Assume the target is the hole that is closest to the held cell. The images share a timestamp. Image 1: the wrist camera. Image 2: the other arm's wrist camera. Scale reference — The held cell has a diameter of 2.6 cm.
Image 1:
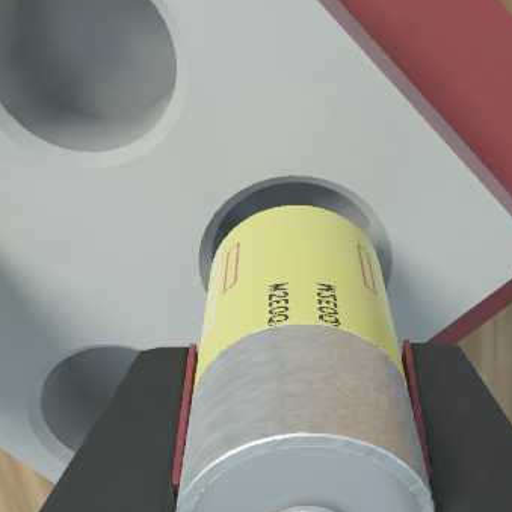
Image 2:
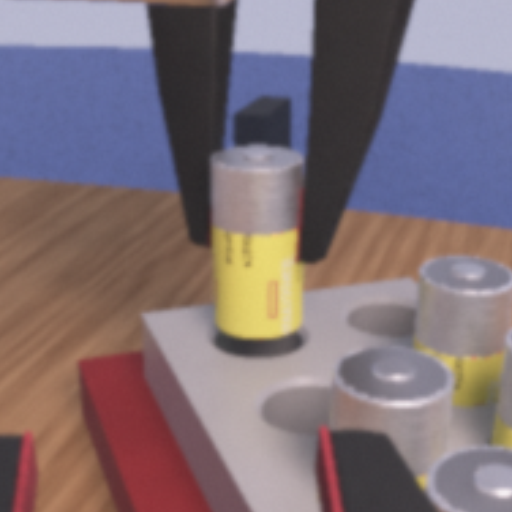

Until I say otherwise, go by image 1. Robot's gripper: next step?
It's lined up and straight, so guide it straight in.
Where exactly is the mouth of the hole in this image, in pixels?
(295, 265)
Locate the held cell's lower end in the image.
(295, 281)
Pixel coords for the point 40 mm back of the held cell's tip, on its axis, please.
(303, 465)
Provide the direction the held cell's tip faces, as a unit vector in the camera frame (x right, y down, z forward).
[-0.04, -0.50, 0.87]
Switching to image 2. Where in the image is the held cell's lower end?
(258, 320)
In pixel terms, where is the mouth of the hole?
(258, 334)
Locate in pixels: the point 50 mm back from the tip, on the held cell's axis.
(257, 157)
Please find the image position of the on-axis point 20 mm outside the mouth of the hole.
(258, 272)
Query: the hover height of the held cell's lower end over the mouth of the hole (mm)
4.7 mm
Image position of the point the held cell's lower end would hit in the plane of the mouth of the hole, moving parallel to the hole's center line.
(258, 334)
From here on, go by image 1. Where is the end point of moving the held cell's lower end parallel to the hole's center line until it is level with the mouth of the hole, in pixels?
(295, 266)
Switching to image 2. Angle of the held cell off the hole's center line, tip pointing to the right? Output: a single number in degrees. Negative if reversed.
1
